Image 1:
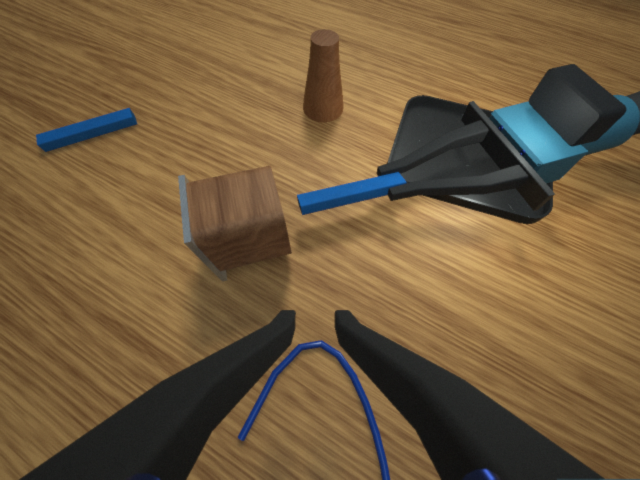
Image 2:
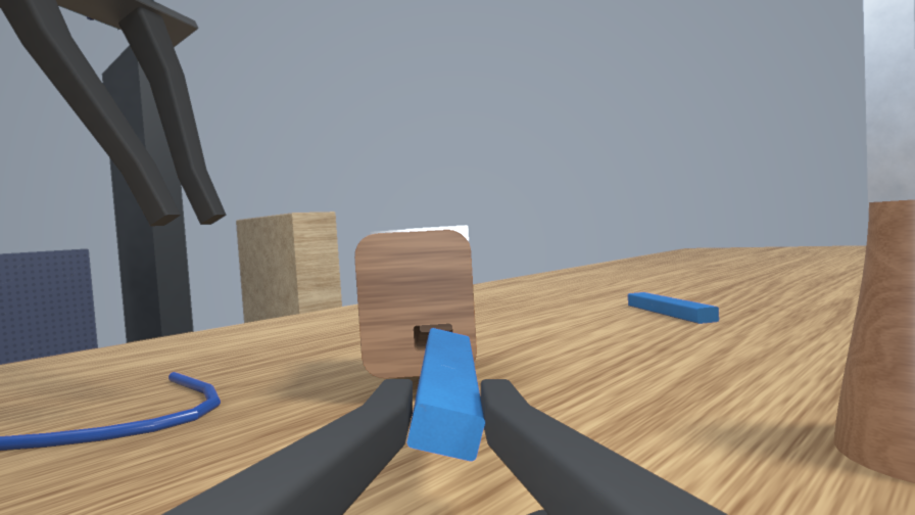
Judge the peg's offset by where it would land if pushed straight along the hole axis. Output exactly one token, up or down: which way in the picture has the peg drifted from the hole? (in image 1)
up

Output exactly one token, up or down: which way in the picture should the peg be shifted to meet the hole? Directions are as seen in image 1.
down

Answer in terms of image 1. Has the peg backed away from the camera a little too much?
Yes
